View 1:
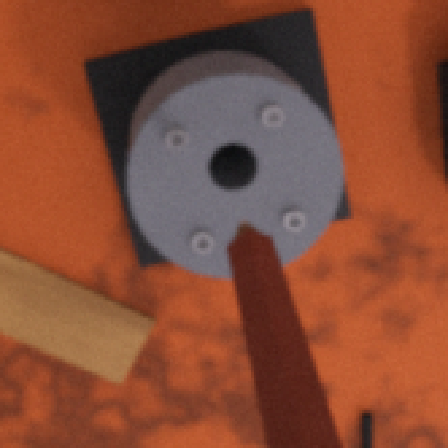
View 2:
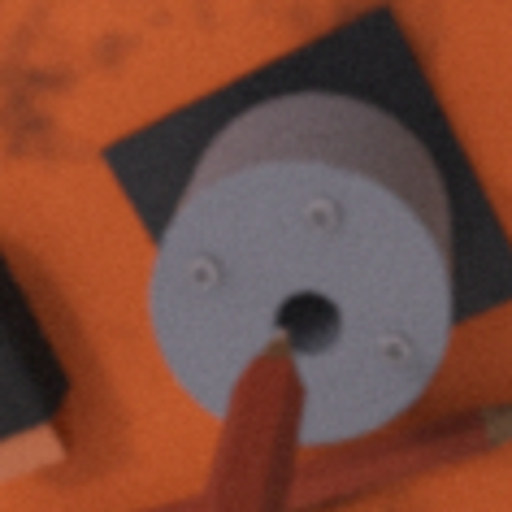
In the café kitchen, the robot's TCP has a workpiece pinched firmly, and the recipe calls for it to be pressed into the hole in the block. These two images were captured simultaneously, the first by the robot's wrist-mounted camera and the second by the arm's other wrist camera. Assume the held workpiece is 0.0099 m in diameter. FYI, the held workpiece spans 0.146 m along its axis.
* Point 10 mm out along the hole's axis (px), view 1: (236, 177)
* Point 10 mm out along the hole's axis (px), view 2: (303, 348)
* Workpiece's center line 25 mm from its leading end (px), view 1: (254, 262)
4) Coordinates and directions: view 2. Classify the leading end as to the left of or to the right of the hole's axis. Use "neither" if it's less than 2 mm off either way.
Left
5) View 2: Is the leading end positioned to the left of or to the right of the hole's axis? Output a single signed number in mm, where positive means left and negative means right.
3.5
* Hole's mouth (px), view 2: (308, 323)
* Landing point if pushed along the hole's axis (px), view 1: (235, 197)
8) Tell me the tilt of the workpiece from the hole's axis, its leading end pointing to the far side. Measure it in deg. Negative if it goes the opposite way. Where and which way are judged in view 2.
1
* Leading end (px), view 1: (243, 221)
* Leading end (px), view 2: (282, 332)
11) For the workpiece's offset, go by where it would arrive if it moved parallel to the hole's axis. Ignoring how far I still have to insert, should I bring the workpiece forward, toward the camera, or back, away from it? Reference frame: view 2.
I should bring it back.
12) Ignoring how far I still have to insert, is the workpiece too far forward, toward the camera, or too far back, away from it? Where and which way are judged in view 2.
It's too far forward.
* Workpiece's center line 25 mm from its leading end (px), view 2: (267, 402)
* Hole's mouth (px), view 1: (233, 166)
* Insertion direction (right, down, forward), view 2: [0.19, -0.46, 0.87]
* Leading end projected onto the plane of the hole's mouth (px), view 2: (293, 283)
